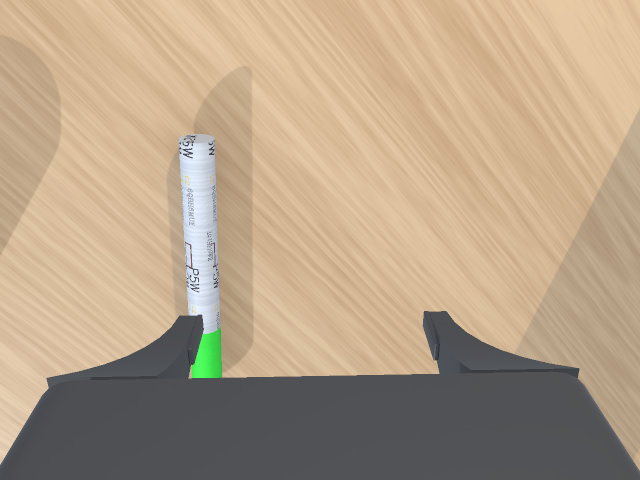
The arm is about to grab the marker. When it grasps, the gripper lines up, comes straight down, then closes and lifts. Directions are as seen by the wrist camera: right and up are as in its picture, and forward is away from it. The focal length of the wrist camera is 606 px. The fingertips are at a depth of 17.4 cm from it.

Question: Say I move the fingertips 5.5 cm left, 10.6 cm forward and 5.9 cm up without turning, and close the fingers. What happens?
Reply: It's held firmly, and lifts cleanly.
